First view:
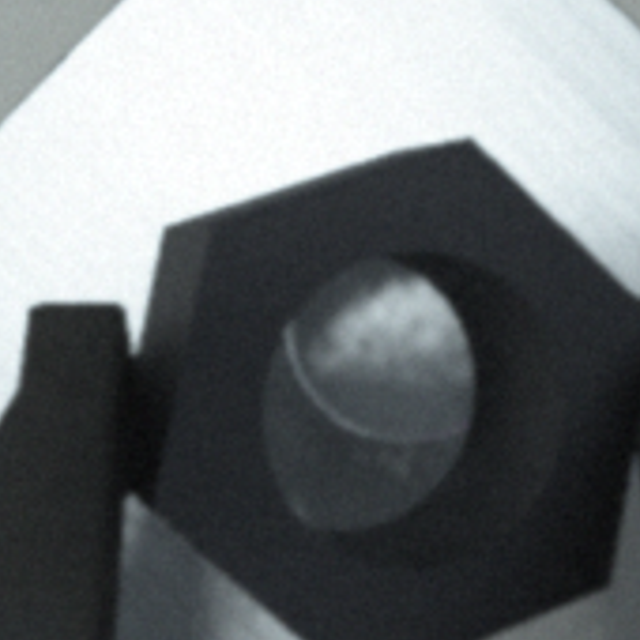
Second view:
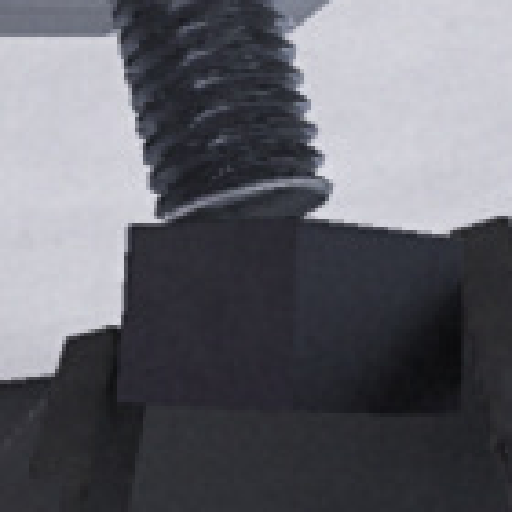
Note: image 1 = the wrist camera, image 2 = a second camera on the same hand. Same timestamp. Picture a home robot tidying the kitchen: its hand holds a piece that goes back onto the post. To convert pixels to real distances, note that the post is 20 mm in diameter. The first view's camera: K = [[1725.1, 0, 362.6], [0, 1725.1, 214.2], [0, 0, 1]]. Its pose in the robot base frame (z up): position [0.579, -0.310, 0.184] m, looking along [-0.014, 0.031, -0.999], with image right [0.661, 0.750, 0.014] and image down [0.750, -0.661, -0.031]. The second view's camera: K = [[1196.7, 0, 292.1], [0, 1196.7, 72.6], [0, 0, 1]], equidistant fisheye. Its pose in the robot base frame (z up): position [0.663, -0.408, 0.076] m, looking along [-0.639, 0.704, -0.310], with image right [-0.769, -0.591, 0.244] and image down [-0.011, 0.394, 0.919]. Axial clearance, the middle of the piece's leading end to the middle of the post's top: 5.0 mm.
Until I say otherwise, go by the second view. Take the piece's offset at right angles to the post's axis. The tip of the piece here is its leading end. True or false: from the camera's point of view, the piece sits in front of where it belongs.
True
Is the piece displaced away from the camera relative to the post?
No
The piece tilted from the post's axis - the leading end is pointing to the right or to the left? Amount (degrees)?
16.4° right
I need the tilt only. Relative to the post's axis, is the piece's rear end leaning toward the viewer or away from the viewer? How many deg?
2.4° away
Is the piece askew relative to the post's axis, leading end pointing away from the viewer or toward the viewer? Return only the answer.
toward
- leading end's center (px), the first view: [343, 390]
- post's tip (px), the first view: [407, 320]
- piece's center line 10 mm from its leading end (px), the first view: [385, 401]
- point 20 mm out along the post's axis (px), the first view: [418, 329]
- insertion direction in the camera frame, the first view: [-0.01, 0.03, 1.00]
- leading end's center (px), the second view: [294, 243]
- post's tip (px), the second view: [247, 218]
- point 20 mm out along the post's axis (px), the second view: [293, 398]
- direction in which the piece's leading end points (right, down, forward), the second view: [0.04, -0.96, 0.27]
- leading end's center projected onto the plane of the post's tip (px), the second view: [282, 197]
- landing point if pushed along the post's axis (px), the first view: [343, 386]
